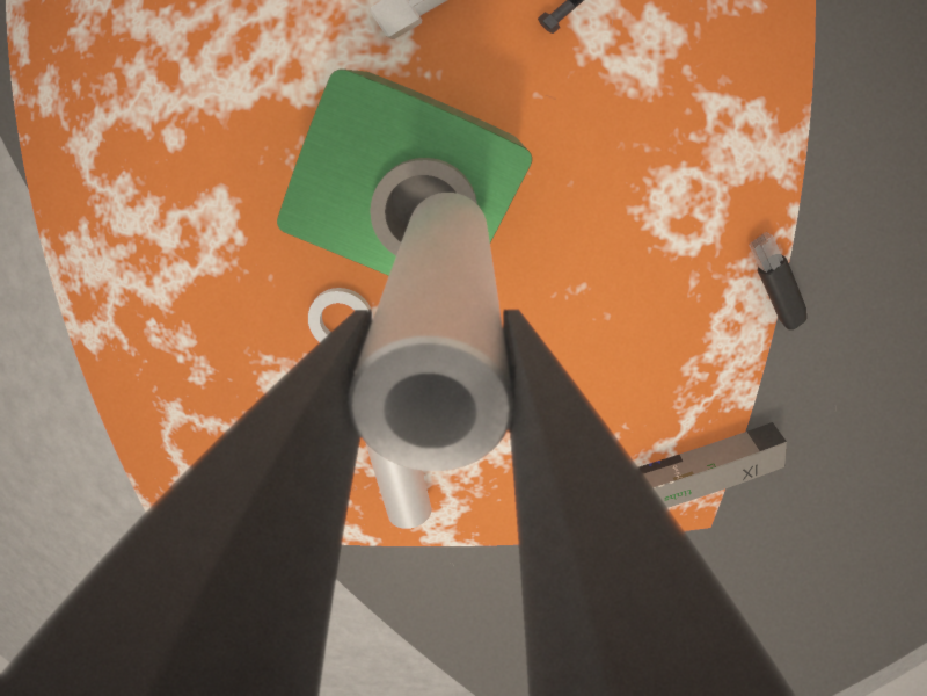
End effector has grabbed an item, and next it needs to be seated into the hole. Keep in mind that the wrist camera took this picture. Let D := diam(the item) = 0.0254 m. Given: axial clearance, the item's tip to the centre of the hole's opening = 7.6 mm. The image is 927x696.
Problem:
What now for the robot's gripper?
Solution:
Move the item 8 mm left and 4 mm toward the top of the picture. Then push it straight in.
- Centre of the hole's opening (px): (423,213)
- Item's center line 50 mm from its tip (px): (441,289)
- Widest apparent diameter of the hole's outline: 78 px
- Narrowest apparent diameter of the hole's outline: 74 px
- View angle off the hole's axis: 15 deg
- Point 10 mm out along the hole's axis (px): (421,220)
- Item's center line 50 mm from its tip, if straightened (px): (441,289)
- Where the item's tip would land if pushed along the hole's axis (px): (448,224)
